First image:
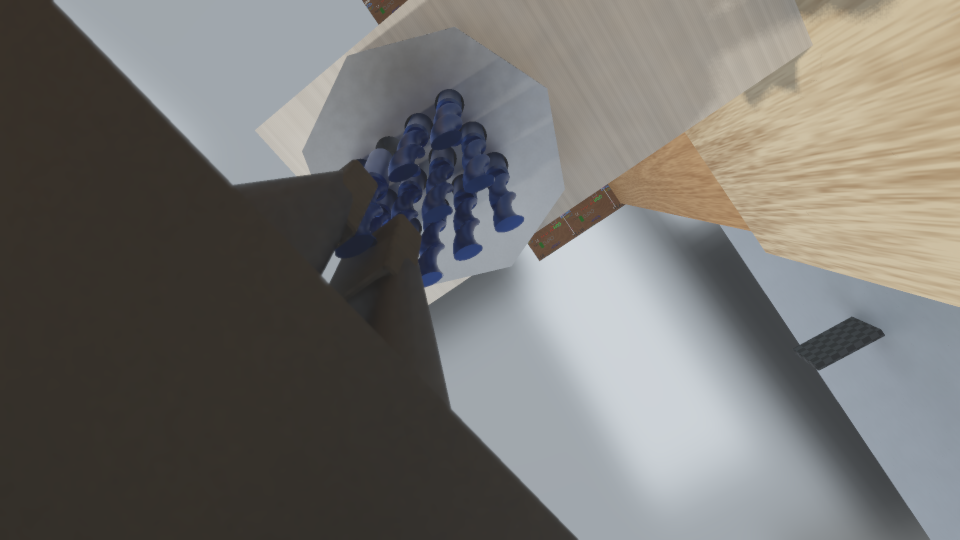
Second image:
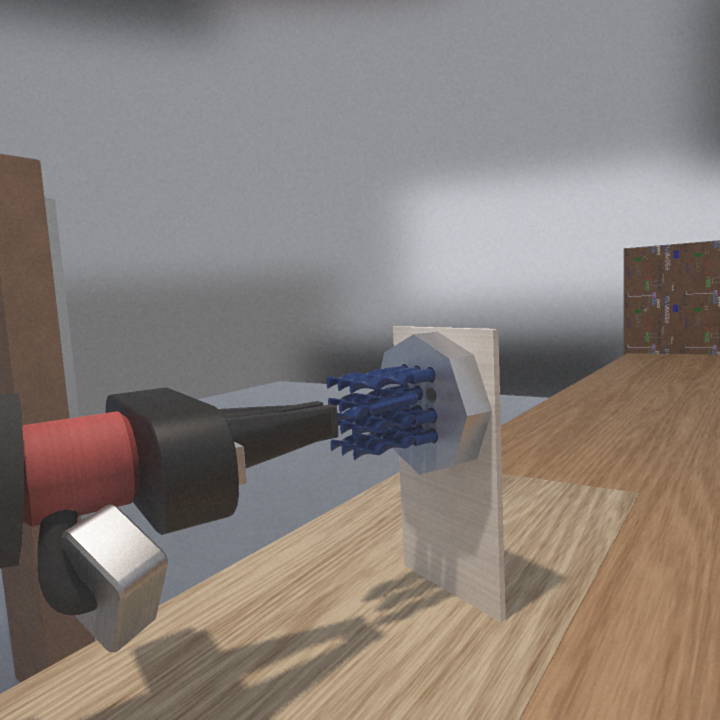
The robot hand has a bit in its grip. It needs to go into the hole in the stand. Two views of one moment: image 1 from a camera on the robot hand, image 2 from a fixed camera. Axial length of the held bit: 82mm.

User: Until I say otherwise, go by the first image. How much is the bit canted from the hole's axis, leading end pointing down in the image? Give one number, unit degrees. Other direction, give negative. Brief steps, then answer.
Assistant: Leading end at (381, 160)
50 mm back along its center line: (368, 201)
If it were straight, that would be at (354, 208)
The difference has a component of 6.4 px up in the image
At about 3.88 px/mm, that's 6.4 / 3.88 = 1.6 mm
Its rear end leans asin(1.6 / 50) = 2° that way, so its leading end points down in the image
Answer: +2
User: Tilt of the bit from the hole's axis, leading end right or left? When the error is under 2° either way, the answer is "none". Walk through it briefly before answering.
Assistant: Leading end at (381, 160)
50 mm back along its center line: (368, 201)
If it were straight, that would be at (354, 208)
The difference has a component of 13.9 px right
At about 4.06 px/mm, that's 13.9 / 4.06 = 3.4 mm
Its rear end leans asin(3.4 / 50) = 4° that way, so its leading end points left
Answer: Left
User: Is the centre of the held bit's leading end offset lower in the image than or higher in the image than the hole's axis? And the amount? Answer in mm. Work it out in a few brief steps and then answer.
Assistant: Leading end at (381, 160), hole at (389, 150)
Gap along the axis ≈ 14.4 mm
Pushed straight in, it lands at (386, 150)
Its miss has a component of 0.1 px down in the image
Scale that way ≈ 2.8 px/mm
Offset = 0.1 / 2.8 = 0.0 mm
Answer: 0.0 mm
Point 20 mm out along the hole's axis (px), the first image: (382, 164)
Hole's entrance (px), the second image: (431, 395)
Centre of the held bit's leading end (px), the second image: (414, 396)
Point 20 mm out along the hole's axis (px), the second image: (407, 399)
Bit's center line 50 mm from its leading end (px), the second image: (348, 415)
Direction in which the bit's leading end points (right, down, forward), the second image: [0.83, -0.18, 0.52]
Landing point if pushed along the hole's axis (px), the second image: (431, 393)
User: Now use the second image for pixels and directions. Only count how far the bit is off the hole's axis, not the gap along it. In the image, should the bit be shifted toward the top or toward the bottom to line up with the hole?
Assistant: Toward the bottom
